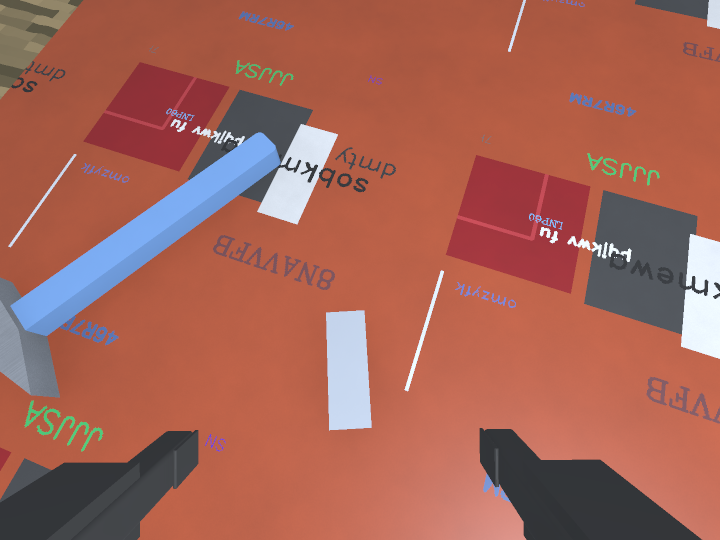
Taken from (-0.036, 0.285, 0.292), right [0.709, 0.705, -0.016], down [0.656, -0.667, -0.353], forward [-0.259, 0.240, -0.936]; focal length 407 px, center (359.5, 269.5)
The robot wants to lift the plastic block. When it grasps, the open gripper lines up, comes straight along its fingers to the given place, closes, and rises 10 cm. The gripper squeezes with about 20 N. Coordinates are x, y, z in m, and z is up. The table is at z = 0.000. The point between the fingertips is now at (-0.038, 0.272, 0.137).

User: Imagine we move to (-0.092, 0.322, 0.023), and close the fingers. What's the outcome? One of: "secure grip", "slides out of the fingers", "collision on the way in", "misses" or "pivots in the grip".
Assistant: secure grip

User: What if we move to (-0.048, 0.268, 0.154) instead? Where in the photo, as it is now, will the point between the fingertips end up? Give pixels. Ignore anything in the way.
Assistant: (303, 436)

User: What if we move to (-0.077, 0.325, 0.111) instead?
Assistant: (365, 291)
